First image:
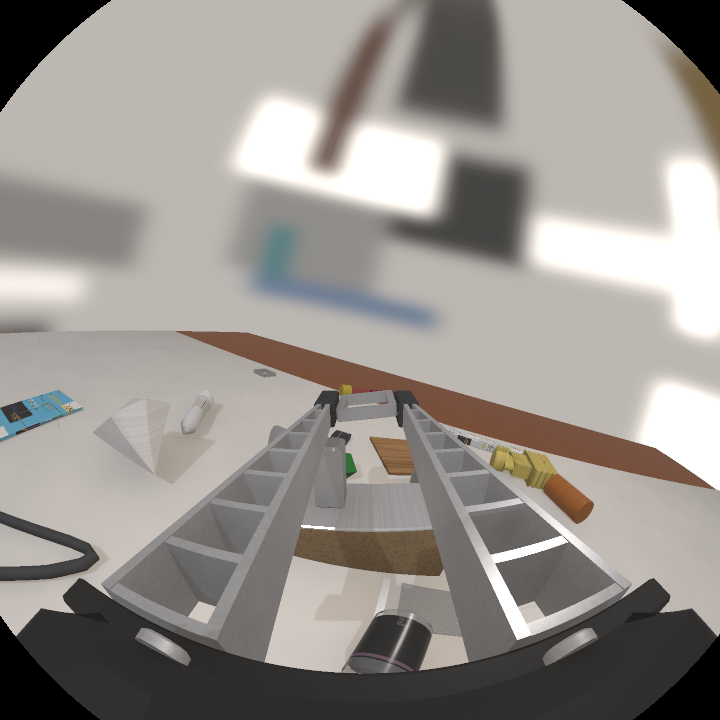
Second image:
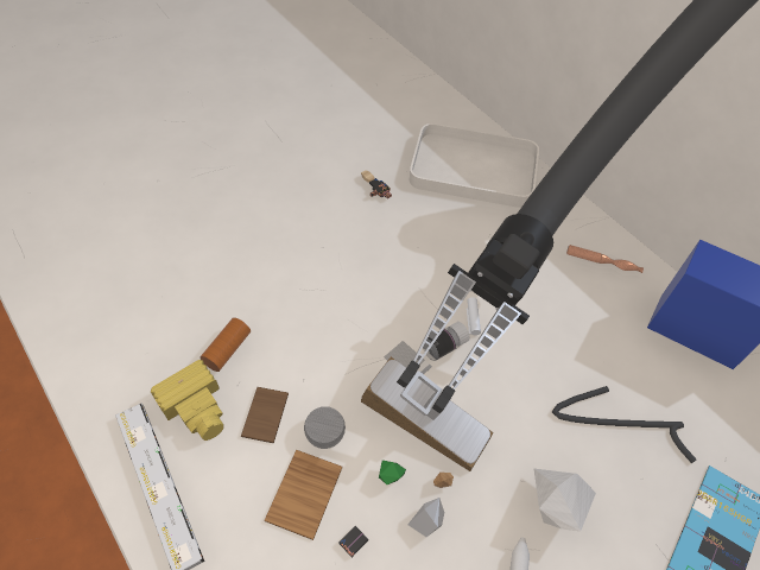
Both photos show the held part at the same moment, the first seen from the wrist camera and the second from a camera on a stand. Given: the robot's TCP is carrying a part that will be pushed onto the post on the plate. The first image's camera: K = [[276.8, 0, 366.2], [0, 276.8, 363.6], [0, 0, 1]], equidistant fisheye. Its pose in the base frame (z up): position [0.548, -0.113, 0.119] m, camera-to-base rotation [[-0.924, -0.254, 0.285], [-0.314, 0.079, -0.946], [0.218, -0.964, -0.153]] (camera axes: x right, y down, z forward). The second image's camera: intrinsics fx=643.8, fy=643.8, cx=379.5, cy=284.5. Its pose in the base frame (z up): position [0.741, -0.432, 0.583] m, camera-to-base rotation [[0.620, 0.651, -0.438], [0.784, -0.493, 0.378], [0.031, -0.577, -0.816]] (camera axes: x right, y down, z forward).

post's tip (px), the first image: x=328, y=441
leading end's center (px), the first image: x=367, y=409
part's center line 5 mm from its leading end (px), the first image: x=366, y=400
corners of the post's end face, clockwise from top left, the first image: x=319, y=437, x=340, y=437, x=338, y=447, x=315, y=446
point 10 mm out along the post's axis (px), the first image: x=327, y=422
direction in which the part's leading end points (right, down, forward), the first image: [0.11, 0.98, 0.15]
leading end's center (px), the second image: x=420, y=393
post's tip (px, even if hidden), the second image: x=441, y=398
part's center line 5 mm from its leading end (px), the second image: x=422, y=392
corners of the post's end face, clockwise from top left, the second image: x=439, y=390, x=449, y=397, x=443, y=406, x=433, y=399
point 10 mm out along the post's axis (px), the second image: x=444, y=395
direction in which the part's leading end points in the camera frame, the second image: [-0.30, 0.40, 0.87]
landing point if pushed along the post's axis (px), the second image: x=416, y=398
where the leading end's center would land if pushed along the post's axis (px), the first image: x=367, y=431
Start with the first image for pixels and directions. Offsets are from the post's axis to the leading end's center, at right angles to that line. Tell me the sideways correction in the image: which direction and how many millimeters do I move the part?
Left, 19 mm
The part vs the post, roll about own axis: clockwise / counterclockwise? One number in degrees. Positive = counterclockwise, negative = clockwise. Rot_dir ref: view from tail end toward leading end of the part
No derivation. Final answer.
1
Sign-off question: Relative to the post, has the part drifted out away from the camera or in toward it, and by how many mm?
Out away from the camera, 12 mm
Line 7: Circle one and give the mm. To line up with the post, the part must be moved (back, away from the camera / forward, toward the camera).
Forward, toward the camera, 12 mm
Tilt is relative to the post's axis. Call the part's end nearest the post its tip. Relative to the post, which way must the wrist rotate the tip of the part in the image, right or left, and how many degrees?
Left, 6 degrees
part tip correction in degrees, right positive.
-6
